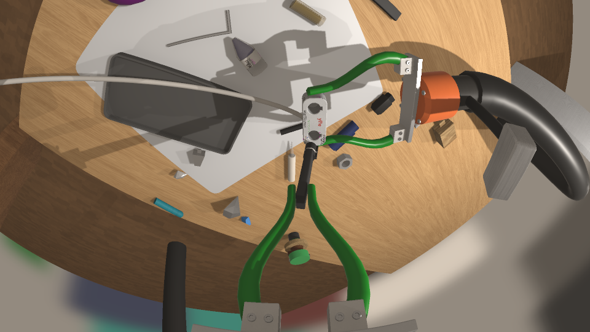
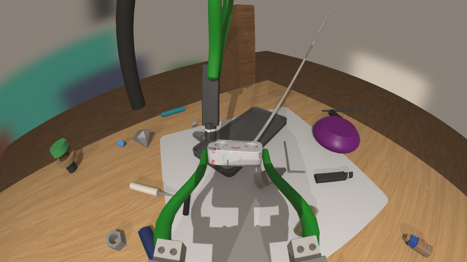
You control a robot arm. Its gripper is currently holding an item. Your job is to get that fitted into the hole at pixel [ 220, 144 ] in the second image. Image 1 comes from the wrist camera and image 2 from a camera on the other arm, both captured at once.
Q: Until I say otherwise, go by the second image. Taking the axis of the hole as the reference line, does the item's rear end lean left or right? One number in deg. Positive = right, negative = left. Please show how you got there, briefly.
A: Tip at [210, 139]
50 mm back along its center line: [210, 87]
If it were straight, that would be at [208, 88]
The difference has a component of 2.1 px right
At about 1.12 px/mm, that's 2.1 / 1.12 = 1.9 mm
Its rear end leans asin(1.9 / 50) = 2° that way, so its tip points left
Answer: 2
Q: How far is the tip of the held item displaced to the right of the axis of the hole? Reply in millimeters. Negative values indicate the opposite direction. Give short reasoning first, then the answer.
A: Tip at [210, 139], hole at [220, 144]
Gap along the axis ≈ 2.6 mm
Pushed straight in, it lands at [210, 142]
Its miss has a component of 9.9 px left
Scale that way ≈ 1.04 px/mm
Offset = 9.9 / 1.04 = 9.5 mm
Answer: -9.5
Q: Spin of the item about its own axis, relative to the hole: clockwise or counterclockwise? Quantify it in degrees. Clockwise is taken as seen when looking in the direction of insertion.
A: 0°
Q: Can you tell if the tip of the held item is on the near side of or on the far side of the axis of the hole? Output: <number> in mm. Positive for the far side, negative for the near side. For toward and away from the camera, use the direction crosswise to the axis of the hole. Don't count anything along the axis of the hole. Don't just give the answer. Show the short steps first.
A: The second image: tip at [210, 139], hole at [220, 144]
The first image: tip at [311, 146], hole at [313, 135]
Let g be the gap along the axis, d the offset away from the second image's camera, and s the offset to the right in the second image
s ≈ -9.5 mm
In the second image it looks 4.4 mm out along the axis: 0.89 g + 0.46 d + 0.01 s = 4.4
In the first image it looks -3.7 mm across the axis (right is positive): -0.99 d - 0.12 s = -3.7
Solving: g = 2.5 mm, d = 4.9 mm
Answer: 4.9
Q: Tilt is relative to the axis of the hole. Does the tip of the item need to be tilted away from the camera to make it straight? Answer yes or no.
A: yes
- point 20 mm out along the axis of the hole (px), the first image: [315, 148]
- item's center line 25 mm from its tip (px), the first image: [307, 162]
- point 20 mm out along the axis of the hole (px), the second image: [220, 124]
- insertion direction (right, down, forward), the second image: [0.00, 0.92, 0.39]
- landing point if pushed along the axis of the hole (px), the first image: [310, 144]
